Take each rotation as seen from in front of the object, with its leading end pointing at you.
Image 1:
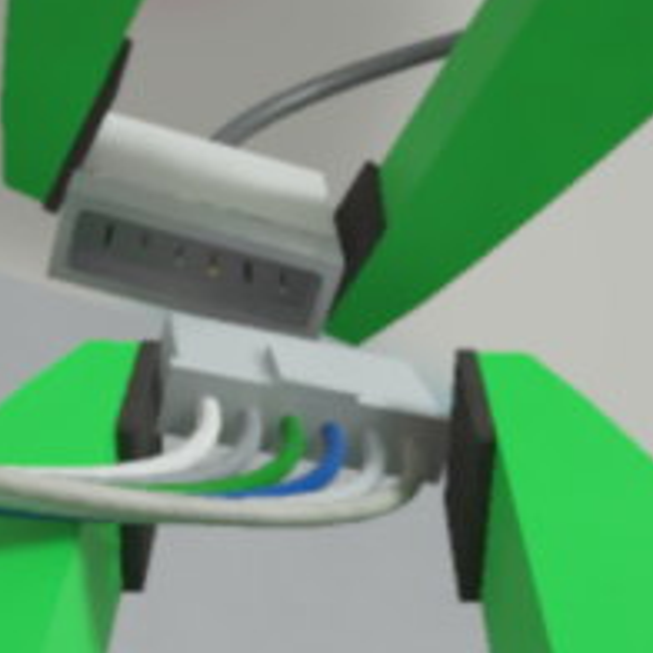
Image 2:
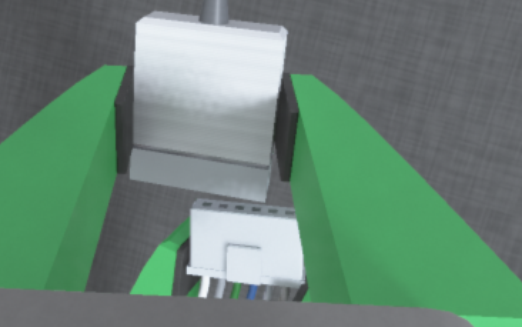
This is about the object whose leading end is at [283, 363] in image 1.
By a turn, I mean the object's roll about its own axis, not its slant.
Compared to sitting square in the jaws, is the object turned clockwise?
No
